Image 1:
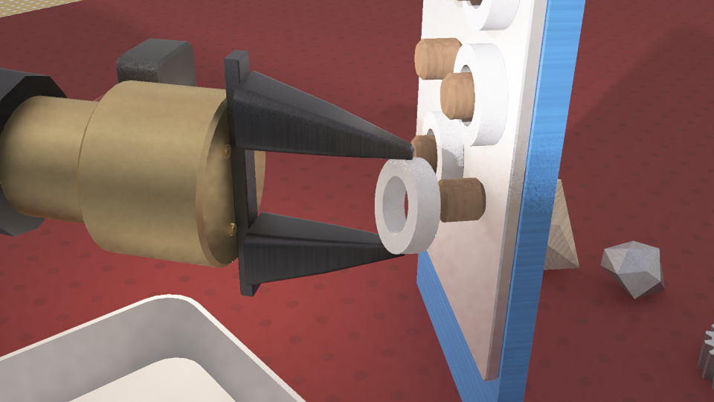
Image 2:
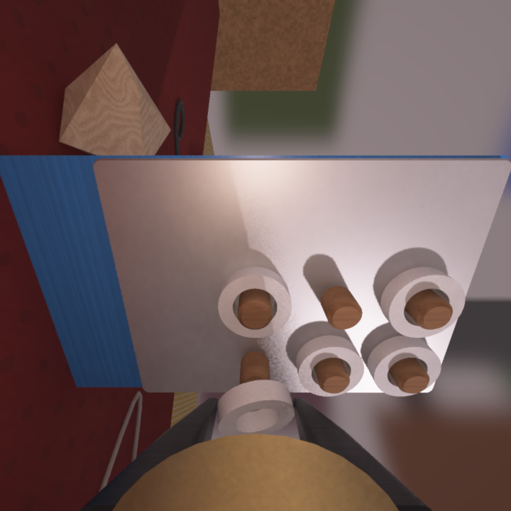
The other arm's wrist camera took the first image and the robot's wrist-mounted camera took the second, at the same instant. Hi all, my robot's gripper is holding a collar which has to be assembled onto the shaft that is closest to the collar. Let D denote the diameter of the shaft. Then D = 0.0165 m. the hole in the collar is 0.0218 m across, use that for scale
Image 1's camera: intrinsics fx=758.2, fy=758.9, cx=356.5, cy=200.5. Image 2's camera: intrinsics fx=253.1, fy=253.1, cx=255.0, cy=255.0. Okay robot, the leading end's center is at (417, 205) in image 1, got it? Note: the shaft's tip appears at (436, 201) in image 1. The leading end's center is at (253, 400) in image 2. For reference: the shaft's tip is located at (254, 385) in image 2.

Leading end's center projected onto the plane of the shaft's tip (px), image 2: (254, 387)
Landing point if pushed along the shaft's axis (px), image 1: (437, 204)
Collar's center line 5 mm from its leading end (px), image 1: (405, 205)
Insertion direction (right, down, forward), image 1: [0.99, -0.06, 0.14]
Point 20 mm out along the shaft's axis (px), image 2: (254, 422)

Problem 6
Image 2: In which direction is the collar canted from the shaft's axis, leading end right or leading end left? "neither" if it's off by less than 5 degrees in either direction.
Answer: Left

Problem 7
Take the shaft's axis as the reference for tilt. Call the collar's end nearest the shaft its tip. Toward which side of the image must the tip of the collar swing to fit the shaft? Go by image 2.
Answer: Right
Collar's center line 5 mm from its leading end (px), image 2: (255, 411)
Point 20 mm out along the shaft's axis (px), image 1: (385, 204)
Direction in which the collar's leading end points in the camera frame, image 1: [0.92, 0.00, 0.40]

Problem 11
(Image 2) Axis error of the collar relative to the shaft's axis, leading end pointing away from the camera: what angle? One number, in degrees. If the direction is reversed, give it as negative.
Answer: -12

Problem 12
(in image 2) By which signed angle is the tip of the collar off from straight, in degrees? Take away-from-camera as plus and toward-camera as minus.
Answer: -12°

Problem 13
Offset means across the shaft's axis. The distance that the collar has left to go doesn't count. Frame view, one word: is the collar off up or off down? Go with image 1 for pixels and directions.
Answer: down

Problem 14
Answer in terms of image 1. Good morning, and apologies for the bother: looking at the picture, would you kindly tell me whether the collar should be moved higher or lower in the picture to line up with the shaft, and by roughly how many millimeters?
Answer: Higher, by 1.1 mm
